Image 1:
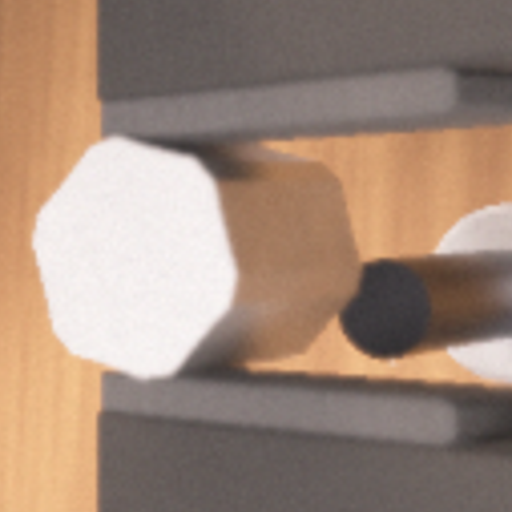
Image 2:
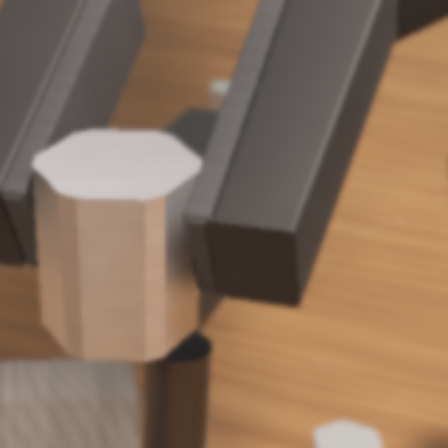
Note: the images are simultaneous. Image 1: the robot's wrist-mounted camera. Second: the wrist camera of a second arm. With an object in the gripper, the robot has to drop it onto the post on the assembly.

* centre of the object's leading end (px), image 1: (267, 251)
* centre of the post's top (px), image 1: (383, 309)
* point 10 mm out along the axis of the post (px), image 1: (319, 317)
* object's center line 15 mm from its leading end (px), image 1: (140, 257)
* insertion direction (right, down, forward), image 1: [0.46, -0.03, 0.88]
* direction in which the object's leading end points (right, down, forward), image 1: [0.52, -0.03, 0.85]
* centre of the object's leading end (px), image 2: (120, 322)
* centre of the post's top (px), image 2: (178, 345)
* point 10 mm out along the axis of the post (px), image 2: (182, 252)
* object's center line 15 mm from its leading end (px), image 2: (117, 173)
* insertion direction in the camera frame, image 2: [-0.02, 0.83, 0.56]
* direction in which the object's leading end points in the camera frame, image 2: [0.01, 0.79, 0.61]
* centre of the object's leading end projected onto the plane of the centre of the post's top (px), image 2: (119, 367)
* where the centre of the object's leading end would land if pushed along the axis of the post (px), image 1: (300, 249)
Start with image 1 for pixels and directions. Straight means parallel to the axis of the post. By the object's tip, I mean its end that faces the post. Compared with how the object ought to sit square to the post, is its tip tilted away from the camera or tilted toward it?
Toward it
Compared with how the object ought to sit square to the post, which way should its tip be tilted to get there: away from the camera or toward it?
Away from the camera
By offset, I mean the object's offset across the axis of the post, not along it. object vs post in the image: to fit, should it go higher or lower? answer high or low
low
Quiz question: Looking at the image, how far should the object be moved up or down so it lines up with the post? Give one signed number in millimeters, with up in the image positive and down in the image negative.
-4 mm
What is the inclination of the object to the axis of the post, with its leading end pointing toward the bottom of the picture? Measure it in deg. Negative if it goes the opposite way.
0
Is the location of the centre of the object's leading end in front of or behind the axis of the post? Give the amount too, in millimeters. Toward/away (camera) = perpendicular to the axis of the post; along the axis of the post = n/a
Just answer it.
behind, 6 mm
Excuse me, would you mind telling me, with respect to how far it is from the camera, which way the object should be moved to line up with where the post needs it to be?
Nearer the camera
